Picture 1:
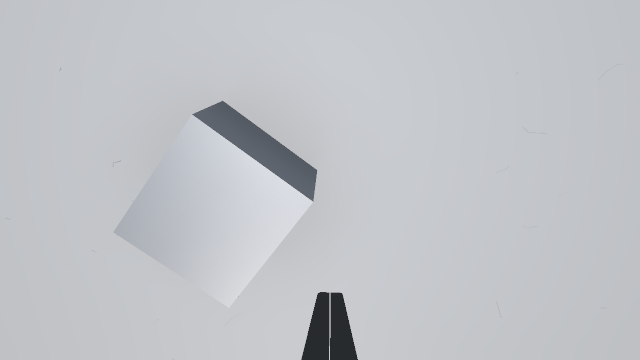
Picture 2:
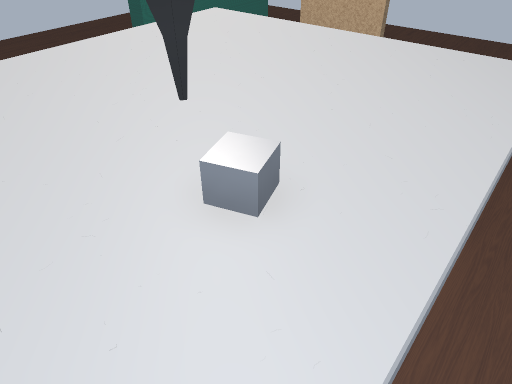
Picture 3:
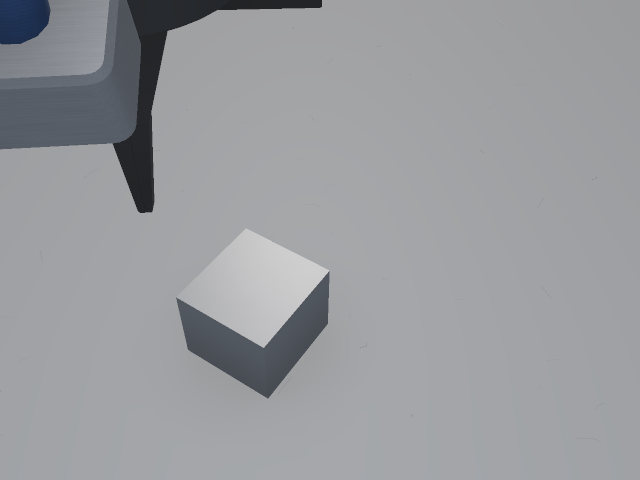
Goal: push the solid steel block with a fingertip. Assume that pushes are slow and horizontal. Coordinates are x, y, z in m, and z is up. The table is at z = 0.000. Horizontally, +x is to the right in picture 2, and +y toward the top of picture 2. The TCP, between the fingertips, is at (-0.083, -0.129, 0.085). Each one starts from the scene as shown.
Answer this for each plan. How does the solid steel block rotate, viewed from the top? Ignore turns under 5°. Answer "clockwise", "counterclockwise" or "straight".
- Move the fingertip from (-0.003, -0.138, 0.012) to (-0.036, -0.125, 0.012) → straight
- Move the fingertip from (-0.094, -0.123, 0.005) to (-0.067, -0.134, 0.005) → counterclockwise
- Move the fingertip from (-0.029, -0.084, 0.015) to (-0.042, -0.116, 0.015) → straight
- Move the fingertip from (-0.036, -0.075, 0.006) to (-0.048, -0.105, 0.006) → counterclockwise
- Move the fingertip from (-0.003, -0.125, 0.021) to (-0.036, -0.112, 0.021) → counterclockwise
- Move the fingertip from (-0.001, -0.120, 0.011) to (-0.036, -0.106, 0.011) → counterclockwise
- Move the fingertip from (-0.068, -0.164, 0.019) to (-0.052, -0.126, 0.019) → clockwise
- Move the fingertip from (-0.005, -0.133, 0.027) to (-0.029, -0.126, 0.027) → straight
